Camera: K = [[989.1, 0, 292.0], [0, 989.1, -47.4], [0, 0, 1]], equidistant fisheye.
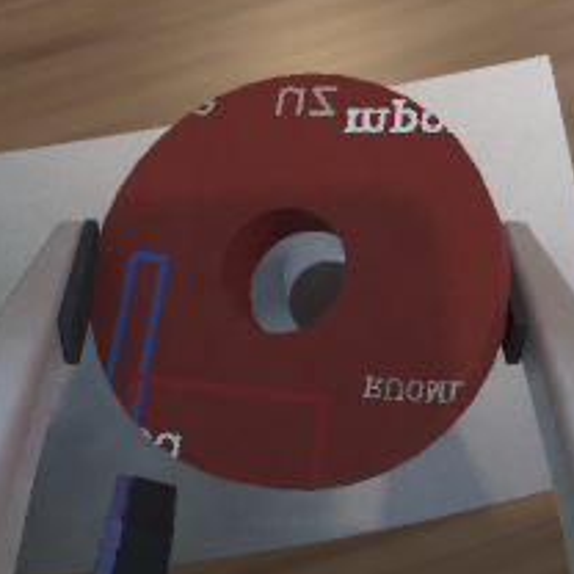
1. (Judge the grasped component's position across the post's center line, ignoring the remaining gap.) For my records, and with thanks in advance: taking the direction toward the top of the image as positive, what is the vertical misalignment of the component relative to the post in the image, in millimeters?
+3.6 mm
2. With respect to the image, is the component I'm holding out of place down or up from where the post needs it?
up
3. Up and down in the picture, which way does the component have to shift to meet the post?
Down
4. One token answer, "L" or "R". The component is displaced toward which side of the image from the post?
L
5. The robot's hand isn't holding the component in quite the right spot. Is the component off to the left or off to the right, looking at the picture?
It's off to the left.
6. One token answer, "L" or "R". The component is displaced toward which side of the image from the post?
L
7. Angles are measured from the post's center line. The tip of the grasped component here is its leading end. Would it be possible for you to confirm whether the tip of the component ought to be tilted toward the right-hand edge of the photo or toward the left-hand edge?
It ought to be tilted toward the left-hand edge.
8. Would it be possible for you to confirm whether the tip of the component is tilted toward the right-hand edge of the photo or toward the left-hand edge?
It is tilted toward the right-hand edge.
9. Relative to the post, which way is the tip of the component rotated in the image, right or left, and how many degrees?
Right, 20 degrees
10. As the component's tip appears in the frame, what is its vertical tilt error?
Tip tilted down
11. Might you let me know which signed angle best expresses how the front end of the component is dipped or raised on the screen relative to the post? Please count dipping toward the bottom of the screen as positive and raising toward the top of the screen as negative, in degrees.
+19°
